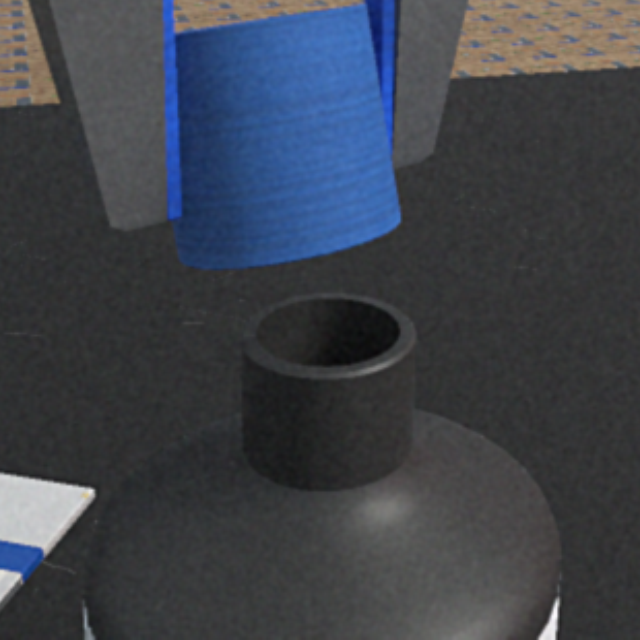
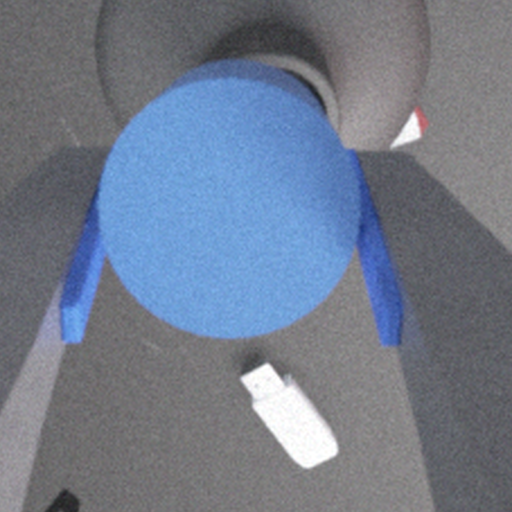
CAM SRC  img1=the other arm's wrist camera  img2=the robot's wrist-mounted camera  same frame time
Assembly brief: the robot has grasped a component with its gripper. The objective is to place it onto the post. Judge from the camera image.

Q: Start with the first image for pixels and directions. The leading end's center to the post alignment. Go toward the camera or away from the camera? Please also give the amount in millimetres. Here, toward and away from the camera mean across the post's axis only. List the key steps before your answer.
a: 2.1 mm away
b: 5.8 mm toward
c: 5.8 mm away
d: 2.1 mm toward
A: The first image: leading end at [291, 238], post at [328, 330]
The second image: leading end at [236, 158], post at [268, 122]
Let g be the gap along the axis, d the offset away from the first image's camera, and s the offset to the right in the first image
s ≈ -5.1 mm
In the first image it looks 12.6 mm out along the axis: 0.88 g + 0.47 d + 0.01 s = 12.6
In the second image it looks 5.0 mm out along the axis: 0.41 g - 0.72 d + 0.56 s = 5.0
Solving: g = 15.5 mm, d = -2.1 mm
So: a
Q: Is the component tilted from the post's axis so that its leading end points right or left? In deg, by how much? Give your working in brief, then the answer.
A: Leading end at [291, 238]
30 mm back along its center line: [253, 21]
If it were straight, that would be at [290, 24]
The difference has a component of 38.4 px left
At about 7.73 px/mm, that's 38.4 / 7.73 = 5.0 mm
Its tail end leans asin(5.0 / 30) = 10° that way, so its leading end points right
So: Right, 10 degrees
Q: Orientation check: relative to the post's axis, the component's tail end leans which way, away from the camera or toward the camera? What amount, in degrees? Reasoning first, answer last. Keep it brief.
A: If it were straight, the component would be seen about 66° from end-on
It's seen about 79° from end-on
Its tail end leans 79 - 66 = 13° away from the camera, so its leading end points toward the camera
So: Away, 13 degrees
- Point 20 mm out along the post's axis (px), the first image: [329, 201]
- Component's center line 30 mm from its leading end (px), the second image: [228, 208]
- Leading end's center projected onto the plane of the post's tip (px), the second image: [236, 117]
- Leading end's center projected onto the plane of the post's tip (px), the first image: [292, 338]
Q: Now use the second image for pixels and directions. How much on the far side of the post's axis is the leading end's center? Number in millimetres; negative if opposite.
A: -1.2
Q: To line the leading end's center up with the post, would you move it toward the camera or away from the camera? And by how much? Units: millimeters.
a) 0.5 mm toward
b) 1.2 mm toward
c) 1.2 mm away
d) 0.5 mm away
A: c
